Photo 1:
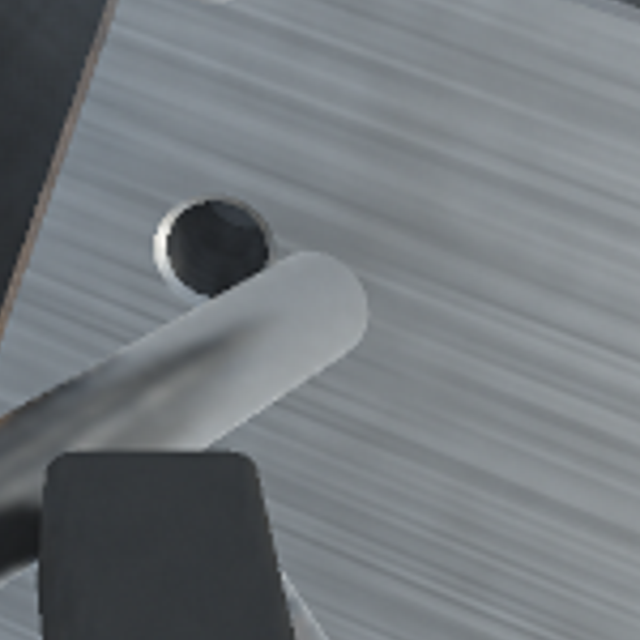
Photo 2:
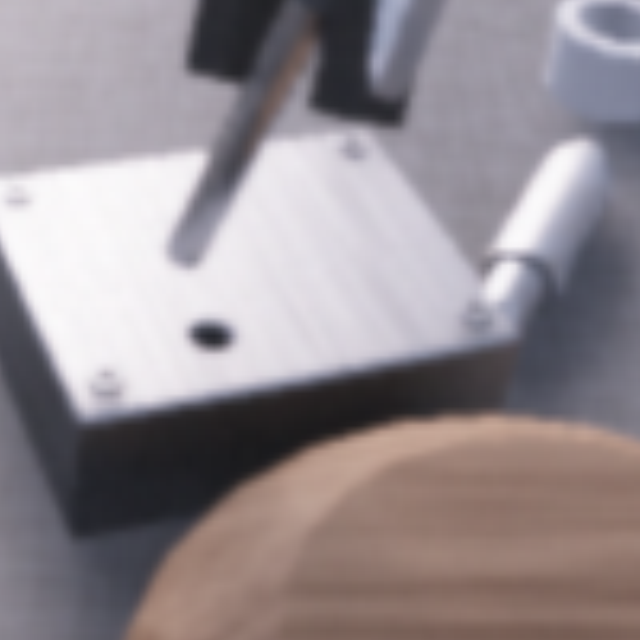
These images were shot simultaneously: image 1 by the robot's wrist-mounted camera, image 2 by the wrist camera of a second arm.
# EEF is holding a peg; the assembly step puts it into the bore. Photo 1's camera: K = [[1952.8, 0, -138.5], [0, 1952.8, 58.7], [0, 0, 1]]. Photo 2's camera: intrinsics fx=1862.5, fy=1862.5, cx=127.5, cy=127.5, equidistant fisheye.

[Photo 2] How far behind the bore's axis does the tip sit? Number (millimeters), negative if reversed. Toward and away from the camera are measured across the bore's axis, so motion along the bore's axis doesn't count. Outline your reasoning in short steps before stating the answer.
Photo 2: tip at (184, 252), bore at (212, 334)
Photo 1: tip at (316, 304), bore at (215, 252)
Let g be the gap along the axis, d the offset away from photo 2's camera, and s the offset to the right in photo 2
s ≈ -5.3 mm
In photo 2 it looks 11.0 mm out along the axis: 0.76 g + 0.65 d + 0.01 s = 11.0
In photo 1 it looks 6.4 mm across the axis (right is positive): 0.94 d - 0.33 s = 6.4
Solving: g = 10.3 mm, d = 4.9 mm
=> 4.9
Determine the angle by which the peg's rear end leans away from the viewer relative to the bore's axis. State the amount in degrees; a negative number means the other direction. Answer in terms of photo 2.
-15
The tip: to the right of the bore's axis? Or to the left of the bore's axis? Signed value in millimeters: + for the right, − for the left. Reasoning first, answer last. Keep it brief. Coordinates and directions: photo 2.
Tip at (184, 252), bore at (212, 334)
Gap along the axis ≈ 10.3 mm
Pushed straight in, it lands at (177, 308)
Its miss has a component of 37.1 px to the left
Scale that way ≈ 6.99 px/mm
Offset = 37.1 / 6.99 = 5.3 mm
=> -5.3
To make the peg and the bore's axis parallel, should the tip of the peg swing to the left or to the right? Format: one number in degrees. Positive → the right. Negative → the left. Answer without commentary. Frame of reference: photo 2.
13
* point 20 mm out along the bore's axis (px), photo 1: (163, 357)
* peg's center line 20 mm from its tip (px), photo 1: (143, 410)
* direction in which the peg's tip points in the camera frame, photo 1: [0.61, -0.17, 0.77]
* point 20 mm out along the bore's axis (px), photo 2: (226, 222)
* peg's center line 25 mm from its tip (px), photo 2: (240, 144)
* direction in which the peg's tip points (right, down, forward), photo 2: [-0.27, 0.61, 0.74]
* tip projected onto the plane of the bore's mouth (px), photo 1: (331, 254)
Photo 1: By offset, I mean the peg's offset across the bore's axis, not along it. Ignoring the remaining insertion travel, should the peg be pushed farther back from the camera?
Yes.
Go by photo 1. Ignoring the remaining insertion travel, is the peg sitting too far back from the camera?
No.
